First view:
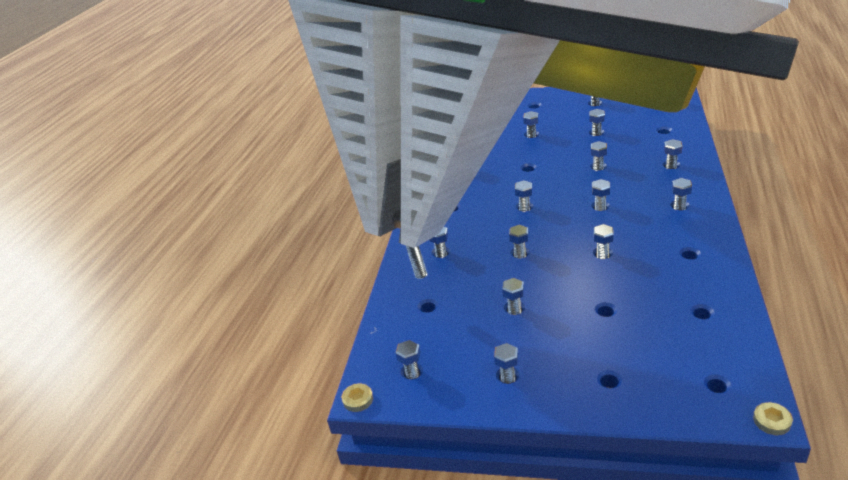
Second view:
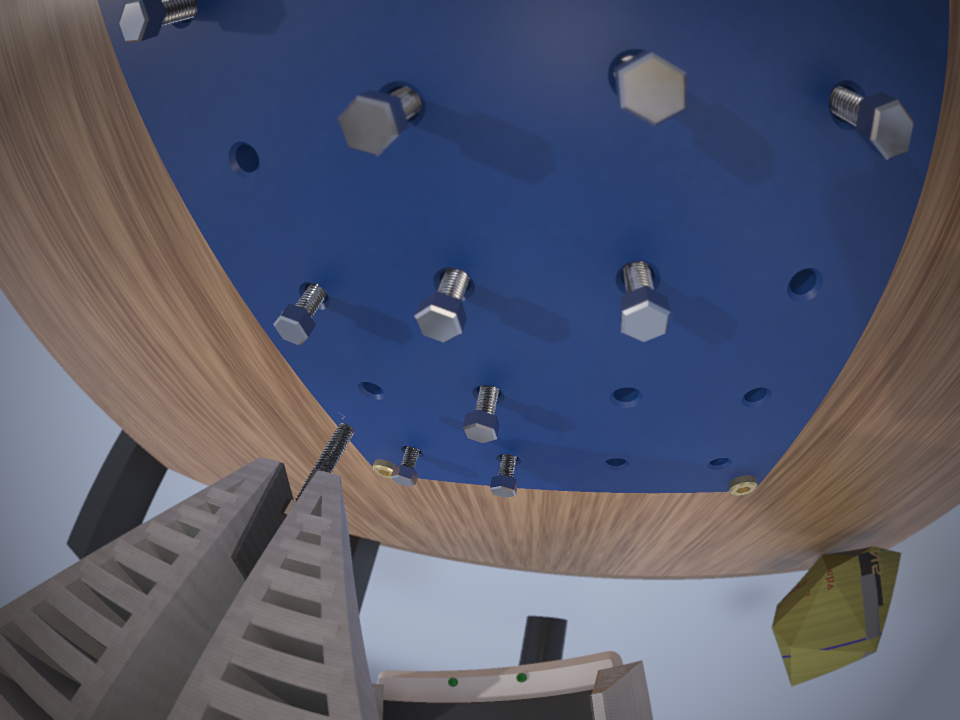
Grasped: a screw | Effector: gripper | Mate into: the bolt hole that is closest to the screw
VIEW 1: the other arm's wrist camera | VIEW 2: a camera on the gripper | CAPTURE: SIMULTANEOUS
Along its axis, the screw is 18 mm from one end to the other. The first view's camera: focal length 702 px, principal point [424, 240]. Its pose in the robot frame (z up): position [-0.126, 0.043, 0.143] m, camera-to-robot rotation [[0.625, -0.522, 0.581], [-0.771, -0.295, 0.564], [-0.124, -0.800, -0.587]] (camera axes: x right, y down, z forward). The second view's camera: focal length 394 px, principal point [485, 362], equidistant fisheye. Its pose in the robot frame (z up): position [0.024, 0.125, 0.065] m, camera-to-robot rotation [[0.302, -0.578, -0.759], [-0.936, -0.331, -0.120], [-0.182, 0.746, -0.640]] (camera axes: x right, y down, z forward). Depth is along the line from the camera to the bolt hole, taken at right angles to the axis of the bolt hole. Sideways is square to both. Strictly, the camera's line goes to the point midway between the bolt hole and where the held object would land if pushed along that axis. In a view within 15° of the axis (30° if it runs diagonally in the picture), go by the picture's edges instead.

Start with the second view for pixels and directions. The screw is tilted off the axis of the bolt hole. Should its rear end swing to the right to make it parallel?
yes
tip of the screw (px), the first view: [421, 275]
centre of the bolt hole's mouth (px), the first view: [427, 305]
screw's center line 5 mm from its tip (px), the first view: [416, 258]
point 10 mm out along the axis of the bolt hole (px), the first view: [422, 274]
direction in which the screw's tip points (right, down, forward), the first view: [0.24, 0.82, 0.52]
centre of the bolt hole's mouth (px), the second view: [371, 390]
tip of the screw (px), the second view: [347, 427]
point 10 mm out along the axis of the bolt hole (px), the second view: [350, 439]
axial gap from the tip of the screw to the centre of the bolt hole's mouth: 8.5 mm
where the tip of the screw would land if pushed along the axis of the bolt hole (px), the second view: [365, 386]
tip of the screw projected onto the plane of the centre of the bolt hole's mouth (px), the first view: [425, 302]
